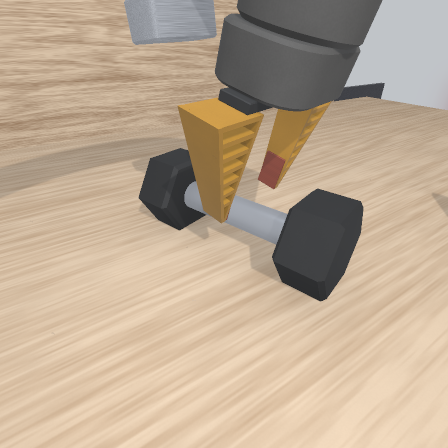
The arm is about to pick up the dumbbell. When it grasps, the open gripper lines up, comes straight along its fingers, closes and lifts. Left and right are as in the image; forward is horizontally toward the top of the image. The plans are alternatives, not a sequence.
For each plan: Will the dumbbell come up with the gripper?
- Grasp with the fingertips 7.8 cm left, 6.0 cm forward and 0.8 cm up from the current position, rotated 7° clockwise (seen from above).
No
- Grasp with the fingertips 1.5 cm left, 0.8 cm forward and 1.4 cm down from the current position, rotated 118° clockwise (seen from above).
No
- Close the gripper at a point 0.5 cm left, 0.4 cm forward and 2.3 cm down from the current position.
Yes
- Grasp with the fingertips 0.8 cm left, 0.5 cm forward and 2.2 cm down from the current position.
Yes
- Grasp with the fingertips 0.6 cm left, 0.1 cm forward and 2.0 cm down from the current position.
Yes
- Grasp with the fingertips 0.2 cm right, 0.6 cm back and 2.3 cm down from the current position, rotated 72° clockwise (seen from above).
No
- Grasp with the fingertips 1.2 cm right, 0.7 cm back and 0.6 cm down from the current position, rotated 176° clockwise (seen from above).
No
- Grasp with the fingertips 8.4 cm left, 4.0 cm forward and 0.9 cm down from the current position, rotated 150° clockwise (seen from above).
No
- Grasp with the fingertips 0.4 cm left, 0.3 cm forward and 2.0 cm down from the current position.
Yes
